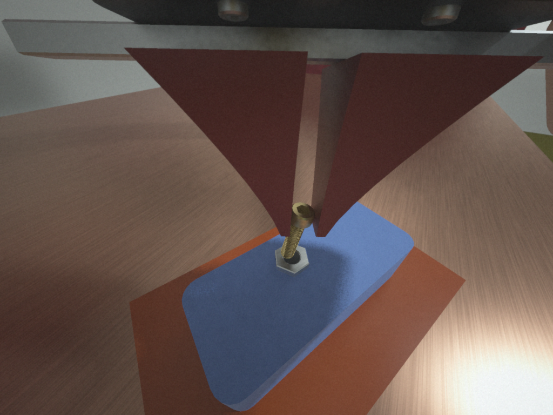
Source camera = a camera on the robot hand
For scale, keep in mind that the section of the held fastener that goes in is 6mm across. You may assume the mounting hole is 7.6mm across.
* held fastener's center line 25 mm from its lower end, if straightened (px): (289, 211)

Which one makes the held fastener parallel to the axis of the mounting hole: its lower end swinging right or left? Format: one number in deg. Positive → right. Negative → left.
10
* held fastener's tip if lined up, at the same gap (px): (292, 253)
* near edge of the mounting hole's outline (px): (291, 263)
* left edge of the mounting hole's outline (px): (283, 255)
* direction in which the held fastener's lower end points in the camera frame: [-0.18, 0.73, 0.66]
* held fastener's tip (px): (286, 253)
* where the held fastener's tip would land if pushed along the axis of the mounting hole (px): (286, 256)
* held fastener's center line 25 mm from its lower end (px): (302, 213)
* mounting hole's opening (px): (291, 256)
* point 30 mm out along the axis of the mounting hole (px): (296, 206)
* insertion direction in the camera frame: [-0.01, 0.75, 0.66]
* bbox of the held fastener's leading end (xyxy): [280, 247, 293, 258]
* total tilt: 10°
